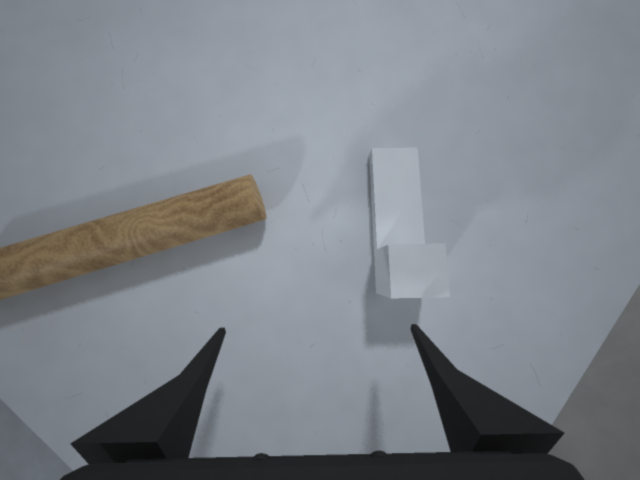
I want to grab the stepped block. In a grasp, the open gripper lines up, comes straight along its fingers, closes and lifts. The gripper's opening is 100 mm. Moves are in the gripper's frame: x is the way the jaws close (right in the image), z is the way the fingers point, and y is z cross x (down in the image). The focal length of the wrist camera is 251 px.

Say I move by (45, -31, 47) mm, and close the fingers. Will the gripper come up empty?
No

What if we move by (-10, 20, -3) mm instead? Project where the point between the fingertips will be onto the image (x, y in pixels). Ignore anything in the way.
(301, 358)

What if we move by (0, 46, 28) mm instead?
(318, 343)

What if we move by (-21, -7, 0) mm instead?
(278, 319)
